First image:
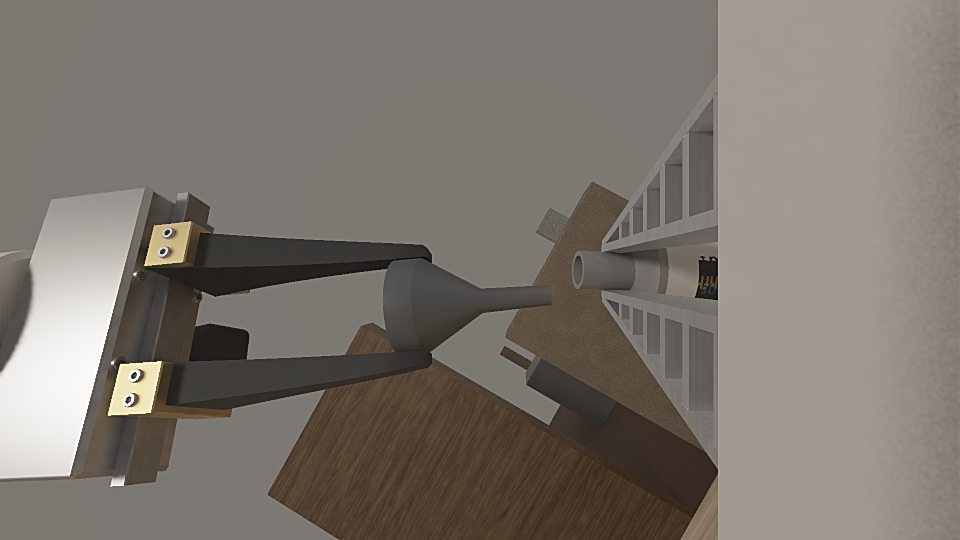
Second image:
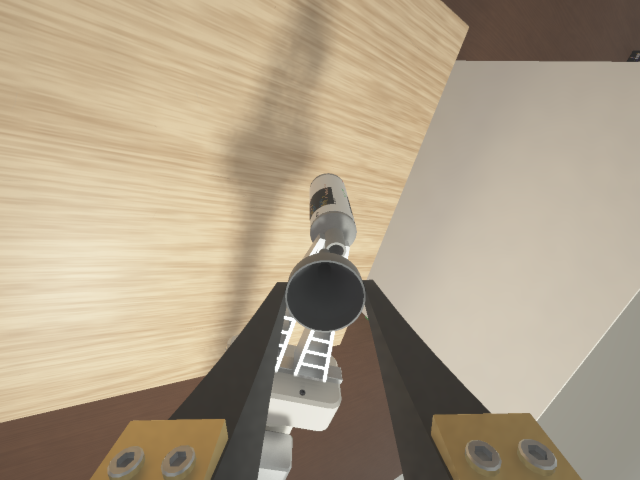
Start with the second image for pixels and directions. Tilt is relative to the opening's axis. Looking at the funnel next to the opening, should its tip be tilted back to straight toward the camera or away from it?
Its tip should be tilted back toward the camera.
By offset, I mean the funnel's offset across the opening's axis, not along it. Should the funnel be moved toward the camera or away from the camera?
away from the camera
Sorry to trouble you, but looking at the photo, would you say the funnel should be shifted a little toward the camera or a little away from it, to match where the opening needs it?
away
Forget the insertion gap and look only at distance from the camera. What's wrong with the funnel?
Too close to the camera.
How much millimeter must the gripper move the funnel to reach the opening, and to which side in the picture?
7.8 mm to the right
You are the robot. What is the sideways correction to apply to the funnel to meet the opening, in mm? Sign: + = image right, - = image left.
+7.8 mm
